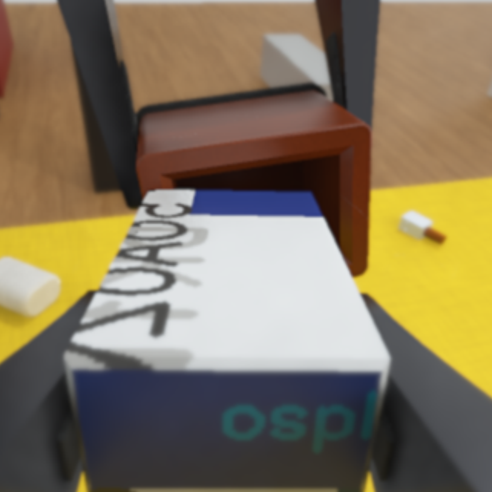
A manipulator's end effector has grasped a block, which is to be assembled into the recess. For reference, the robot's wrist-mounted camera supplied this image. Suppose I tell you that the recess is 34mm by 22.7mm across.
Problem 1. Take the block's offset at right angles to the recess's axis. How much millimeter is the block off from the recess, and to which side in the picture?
7 mm to the left
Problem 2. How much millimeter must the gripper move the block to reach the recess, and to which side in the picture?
7 mm to the right
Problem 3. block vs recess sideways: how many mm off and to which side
7 mm, left
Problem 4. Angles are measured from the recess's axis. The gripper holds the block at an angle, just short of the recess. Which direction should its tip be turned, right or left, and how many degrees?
Left, 6 degrees
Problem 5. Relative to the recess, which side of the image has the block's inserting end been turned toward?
Right
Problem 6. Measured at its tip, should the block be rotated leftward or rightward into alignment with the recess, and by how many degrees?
Leftward, 6°
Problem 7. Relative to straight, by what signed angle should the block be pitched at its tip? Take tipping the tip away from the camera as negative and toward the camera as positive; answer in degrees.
+6°
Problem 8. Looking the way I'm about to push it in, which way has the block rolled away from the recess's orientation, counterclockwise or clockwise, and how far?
Clockwise, 8°.
